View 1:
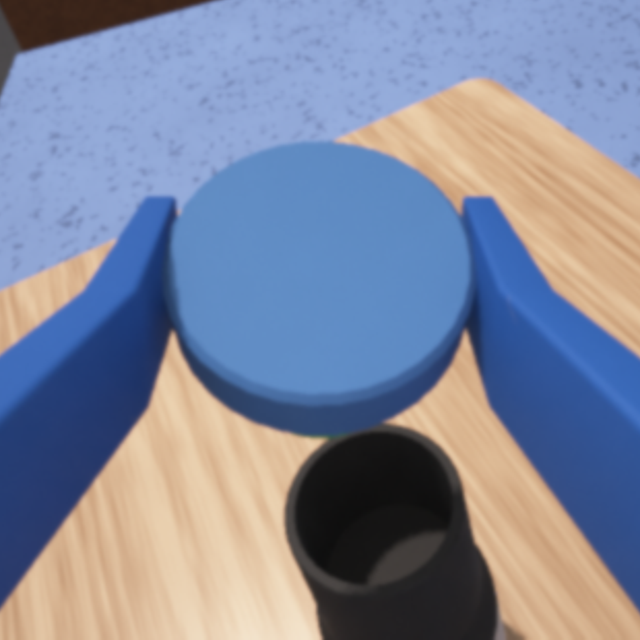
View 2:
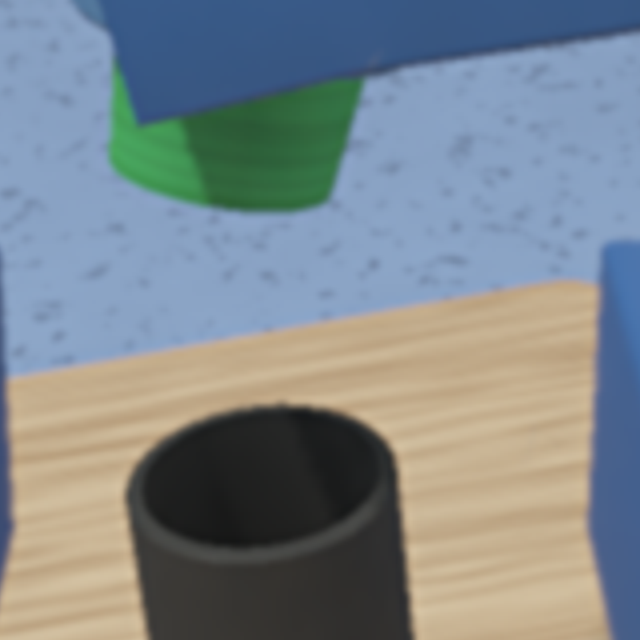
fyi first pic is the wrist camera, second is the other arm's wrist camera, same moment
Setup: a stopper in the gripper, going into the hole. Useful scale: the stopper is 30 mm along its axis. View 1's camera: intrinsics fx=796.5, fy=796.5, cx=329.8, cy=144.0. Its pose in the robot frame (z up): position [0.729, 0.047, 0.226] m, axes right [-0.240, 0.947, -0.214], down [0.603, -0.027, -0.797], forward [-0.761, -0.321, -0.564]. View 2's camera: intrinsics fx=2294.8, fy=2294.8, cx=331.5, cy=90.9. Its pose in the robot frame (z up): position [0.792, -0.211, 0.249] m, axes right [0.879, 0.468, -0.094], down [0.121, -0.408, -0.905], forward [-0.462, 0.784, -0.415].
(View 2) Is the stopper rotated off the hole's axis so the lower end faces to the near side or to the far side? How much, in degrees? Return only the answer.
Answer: 8° to the near side
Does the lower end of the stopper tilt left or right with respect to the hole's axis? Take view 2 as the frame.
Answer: Left
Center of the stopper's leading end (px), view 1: (319, 355)
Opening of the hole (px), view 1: (372, 502)
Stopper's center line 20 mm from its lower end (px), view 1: (319, 291)
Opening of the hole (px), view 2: (260, 476)
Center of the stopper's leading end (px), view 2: (221, 174)
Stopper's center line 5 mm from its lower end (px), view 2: (227, 136)
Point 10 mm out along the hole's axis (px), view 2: (252, 412)
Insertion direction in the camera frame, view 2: [0.09, 0.91, 0.41]
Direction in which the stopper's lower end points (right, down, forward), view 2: [-0.17, 0.95, 0.26]
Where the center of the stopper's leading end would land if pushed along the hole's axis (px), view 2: (260, 478)
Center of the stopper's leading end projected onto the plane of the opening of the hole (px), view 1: (370, 502)
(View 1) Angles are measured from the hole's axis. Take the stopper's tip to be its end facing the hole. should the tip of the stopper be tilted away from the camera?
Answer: no
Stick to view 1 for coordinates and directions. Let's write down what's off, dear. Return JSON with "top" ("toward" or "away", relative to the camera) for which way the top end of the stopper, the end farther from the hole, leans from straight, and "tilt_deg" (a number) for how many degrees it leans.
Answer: {"top": "toward", "tilt_deg": 16}
